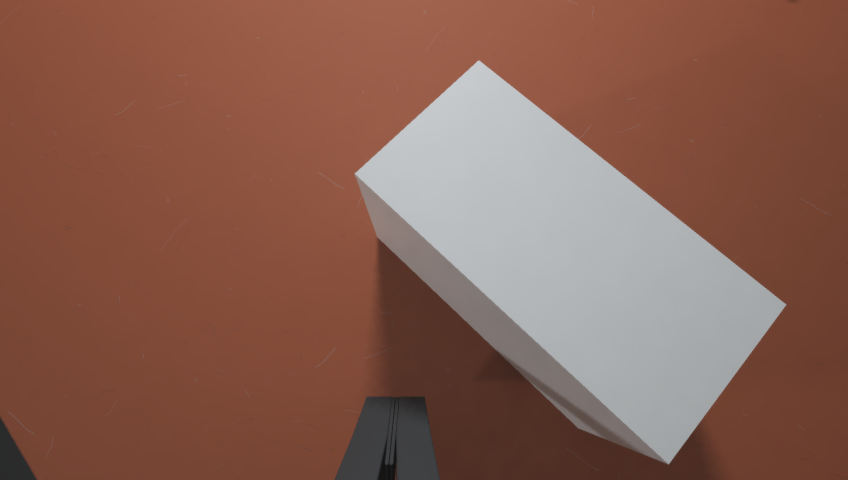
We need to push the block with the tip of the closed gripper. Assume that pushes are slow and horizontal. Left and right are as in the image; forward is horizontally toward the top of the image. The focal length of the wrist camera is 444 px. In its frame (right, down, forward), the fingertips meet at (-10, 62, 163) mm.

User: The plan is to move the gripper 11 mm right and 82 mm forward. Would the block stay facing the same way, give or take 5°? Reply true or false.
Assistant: false

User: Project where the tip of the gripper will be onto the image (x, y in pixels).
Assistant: (425, 200)

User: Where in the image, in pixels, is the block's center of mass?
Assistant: (533, 262)

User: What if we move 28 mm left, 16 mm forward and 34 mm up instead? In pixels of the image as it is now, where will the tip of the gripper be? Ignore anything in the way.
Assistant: (296, 362)

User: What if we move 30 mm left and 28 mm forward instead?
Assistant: (317, 332)
